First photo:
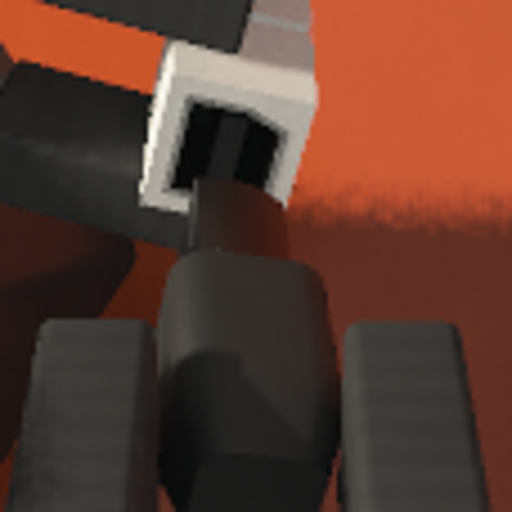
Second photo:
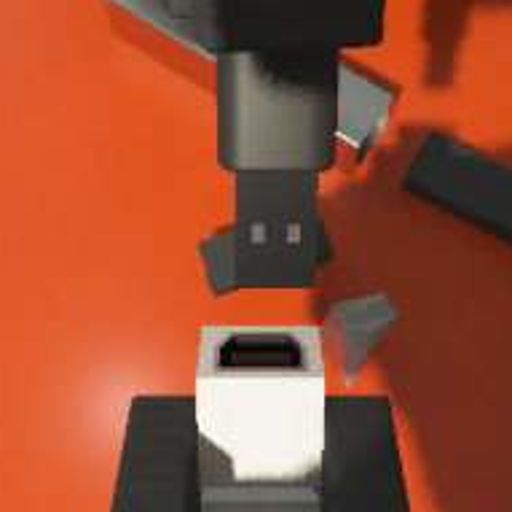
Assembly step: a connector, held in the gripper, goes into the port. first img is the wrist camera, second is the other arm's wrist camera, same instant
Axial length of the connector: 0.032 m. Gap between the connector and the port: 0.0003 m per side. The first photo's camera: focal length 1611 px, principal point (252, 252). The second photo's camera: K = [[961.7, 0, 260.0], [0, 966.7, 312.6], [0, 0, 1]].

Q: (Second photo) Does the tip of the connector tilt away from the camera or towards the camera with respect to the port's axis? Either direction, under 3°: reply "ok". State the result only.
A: towards
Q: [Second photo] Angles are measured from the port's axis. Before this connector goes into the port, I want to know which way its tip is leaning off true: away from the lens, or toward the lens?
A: Toward the lens
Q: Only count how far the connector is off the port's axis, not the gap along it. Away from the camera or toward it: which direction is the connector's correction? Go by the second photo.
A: Toward the camera.
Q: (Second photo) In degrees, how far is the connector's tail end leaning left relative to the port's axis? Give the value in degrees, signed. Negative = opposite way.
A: 0
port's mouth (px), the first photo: (226, 155)
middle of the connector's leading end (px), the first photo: (230, 222)
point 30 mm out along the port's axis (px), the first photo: (219, 377)
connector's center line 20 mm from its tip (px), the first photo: (245, 382)
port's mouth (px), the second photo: (260, 351)
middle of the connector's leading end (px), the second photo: (273, 277)
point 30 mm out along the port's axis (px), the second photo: (260, 61)
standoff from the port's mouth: 8.1 mm
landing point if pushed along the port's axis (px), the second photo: (273, 347)
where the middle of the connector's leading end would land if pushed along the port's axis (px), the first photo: (232, 170)
